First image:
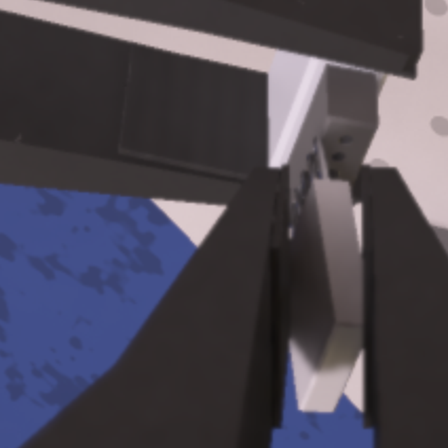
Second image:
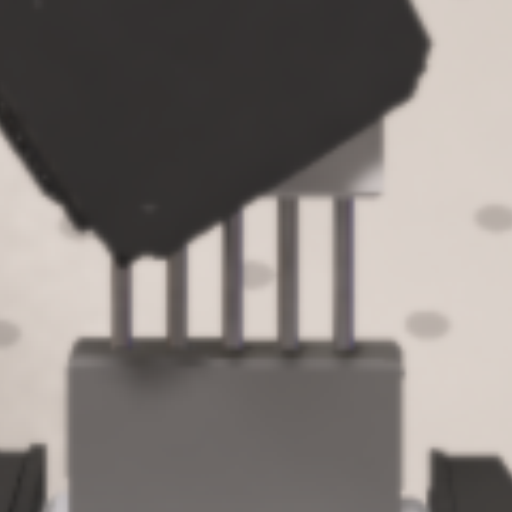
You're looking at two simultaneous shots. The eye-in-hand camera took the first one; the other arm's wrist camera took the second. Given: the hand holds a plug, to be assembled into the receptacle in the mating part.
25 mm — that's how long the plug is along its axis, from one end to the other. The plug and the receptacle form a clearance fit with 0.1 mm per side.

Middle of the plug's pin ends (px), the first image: x=304, y=173
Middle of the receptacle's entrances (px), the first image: x=332, y=174
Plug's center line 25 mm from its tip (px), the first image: x=335, y=370
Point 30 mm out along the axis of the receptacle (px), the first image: x=340, y=411
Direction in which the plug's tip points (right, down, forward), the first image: [-0.13, -0.74, 0.66]
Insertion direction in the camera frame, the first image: [-0.03, -0.74, 0.68]
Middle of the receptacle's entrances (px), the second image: x=236, y=347
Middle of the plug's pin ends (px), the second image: x=232, y=346
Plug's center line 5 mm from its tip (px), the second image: x=232, y=237
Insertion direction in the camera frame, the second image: [-0.01, 0.96, 0.27]
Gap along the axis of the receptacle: 0.001 m
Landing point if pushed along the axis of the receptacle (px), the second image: x=232, y=360
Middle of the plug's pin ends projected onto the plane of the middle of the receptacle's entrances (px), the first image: x=304, y=168

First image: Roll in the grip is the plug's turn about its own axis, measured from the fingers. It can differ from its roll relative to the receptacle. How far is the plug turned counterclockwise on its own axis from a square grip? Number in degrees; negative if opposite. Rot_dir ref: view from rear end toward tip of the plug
-16

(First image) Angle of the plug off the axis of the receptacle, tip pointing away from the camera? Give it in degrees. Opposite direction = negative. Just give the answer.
-1

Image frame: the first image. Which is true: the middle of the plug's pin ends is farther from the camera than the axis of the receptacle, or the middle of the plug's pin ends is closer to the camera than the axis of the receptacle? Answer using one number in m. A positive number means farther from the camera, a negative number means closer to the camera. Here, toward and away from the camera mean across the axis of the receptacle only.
-0.001

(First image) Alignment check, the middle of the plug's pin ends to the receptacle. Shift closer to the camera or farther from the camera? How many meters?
Farther, 0.001 m
